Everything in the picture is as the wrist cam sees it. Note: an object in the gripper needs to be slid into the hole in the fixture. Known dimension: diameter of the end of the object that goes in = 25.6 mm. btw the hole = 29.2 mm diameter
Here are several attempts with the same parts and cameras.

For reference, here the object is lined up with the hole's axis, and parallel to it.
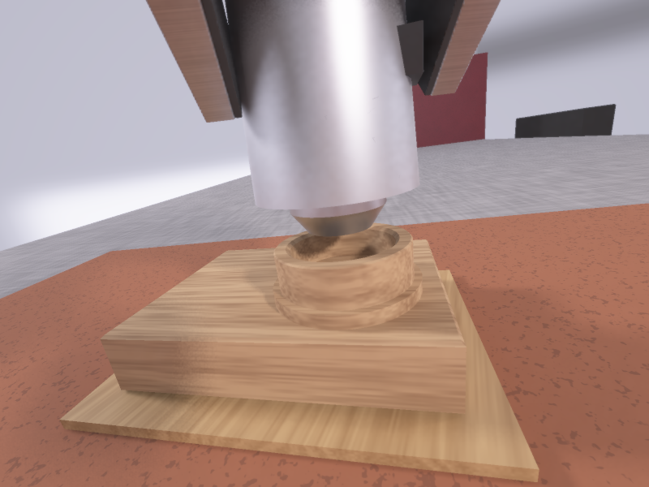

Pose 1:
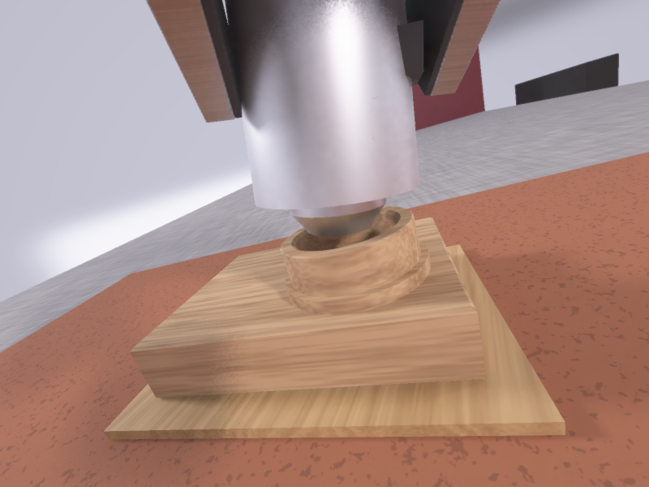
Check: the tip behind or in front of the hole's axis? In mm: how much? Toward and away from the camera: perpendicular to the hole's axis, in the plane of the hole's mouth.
in front, 2.5 mm
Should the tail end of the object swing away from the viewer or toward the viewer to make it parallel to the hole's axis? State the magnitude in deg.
0 deg
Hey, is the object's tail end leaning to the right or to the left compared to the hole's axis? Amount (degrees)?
right, 8 deg
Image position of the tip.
[339, 226]

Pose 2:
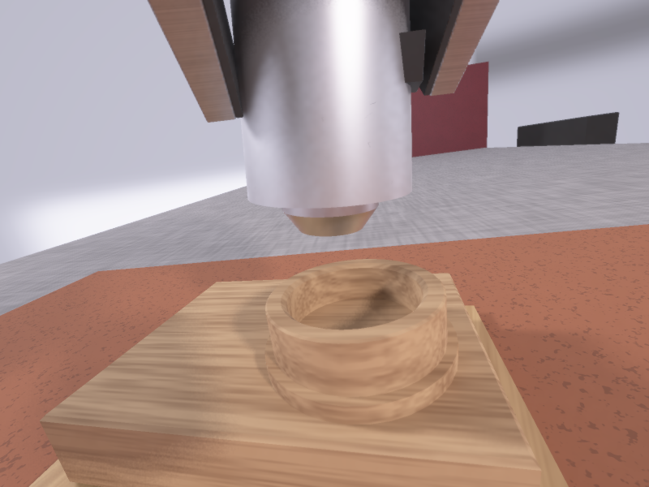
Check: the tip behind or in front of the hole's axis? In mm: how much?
behind, 20.5 mm
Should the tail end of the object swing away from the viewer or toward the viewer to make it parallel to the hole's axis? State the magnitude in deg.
away, 2 deg
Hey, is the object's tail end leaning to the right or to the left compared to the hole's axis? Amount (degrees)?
right, 4 deg
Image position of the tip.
[331, 226]

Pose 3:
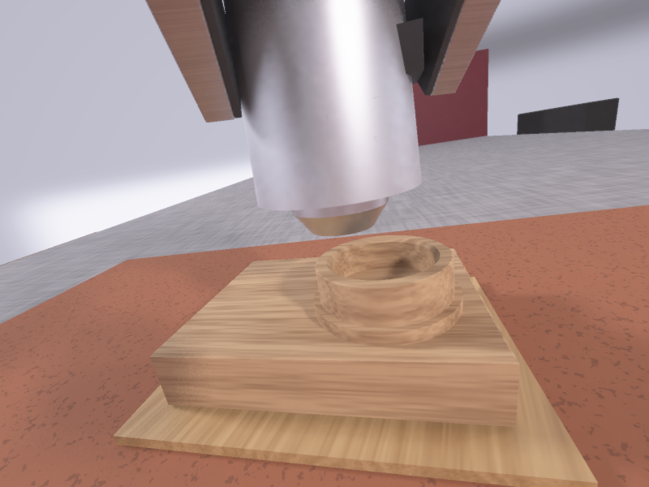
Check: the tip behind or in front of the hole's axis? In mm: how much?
in front, 1.1 mm
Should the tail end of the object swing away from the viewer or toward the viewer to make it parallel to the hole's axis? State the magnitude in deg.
0 deg
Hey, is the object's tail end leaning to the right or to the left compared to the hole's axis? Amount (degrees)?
0 deg
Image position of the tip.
[342, 226]

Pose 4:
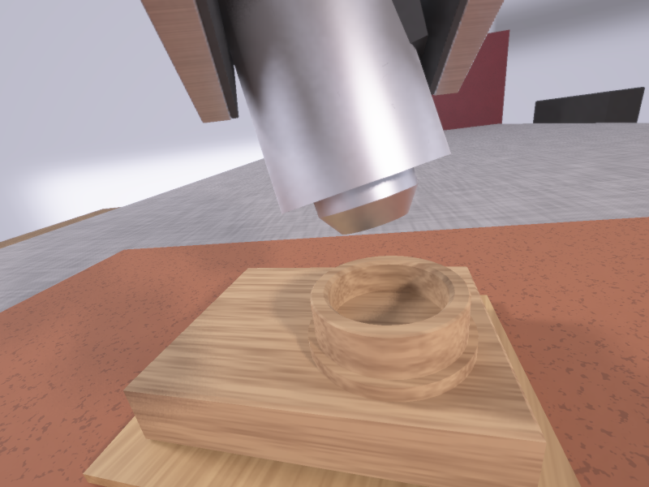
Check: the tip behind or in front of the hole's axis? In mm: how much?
behind, 7.0 mm
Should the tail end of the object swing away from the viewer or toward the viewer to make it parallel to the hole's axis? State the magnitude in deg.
toward, 10 deg
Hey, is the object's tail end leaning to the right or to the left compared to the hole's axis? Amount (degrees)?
left, 14 deg
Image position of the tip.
[374, 222]

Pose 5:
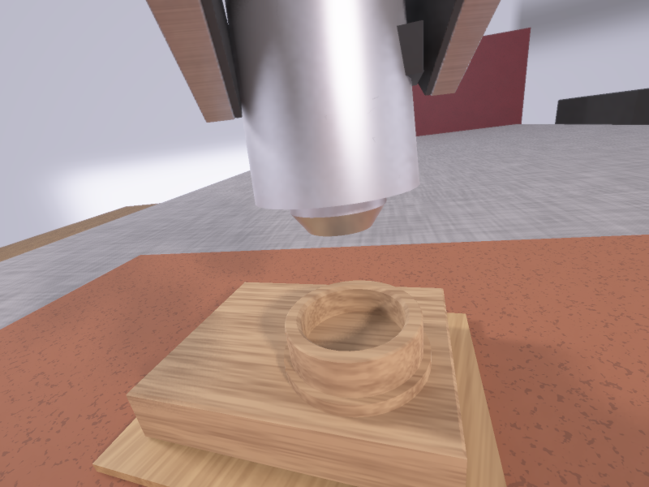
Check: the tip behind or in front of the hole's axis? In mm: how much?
behind, 6.5 mm
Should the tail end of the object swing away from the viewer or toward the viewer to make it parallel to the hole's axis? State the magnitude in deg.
toward, 3 deg
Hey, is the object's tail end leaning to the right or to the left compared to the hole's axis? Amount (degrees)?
0 deg
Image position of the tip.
[339, 226]

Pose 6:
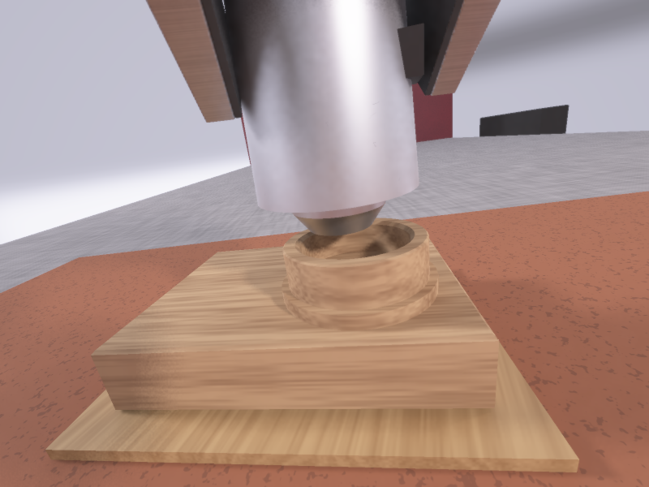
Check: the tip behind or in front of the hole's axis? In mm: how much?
behind, 4.7 mm
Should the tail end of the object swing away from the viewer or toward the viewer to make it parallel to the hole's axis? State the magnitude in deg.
away, 2 deg
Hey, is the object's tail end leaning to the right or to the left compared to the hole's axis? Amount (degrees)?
0 deg
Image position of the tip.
[340, 224]
